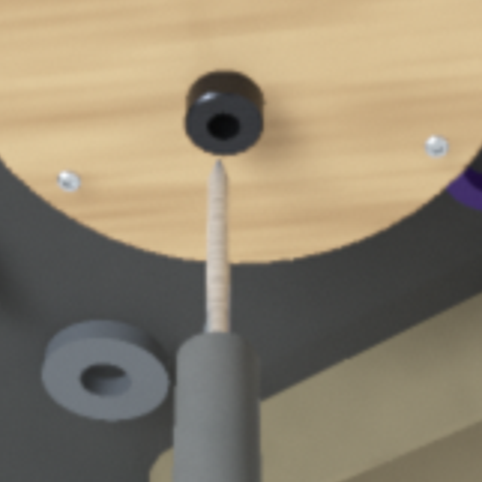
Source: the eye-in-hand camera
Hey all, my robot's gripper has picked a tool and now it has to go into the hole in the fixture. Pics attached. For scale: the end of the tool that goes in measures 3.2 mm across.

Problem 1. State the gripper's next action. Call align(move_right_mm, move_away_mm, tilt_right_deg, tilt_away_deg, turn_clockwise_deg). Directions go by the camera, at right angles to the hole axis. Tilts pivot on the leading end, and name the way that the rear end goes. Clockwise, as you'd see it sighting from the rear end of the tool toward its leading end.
align(0.5, -0.3, -2, 2, 0)

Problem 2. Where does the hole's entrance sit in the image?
(223, 126)

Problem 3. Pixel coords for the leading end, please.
(218, 159)

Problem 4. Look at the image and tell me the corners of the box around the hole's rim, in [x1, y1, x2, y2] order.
[206, 112, 240, 140]

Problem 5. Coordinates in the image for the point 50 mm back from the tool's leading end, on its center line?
(217, 409)

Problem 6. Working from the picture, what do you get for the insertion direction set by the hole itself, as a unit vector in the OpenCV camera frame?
[0.04, -0.74, 0.67]

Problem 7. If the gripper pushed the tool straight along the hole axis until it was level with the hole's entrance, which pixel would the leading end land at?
(220, 128)

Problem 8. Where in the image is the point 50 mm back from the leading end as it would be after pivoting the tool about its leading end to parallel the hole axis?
(204, 417)

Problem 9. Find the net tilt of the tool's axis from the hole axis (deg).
2.5 deg
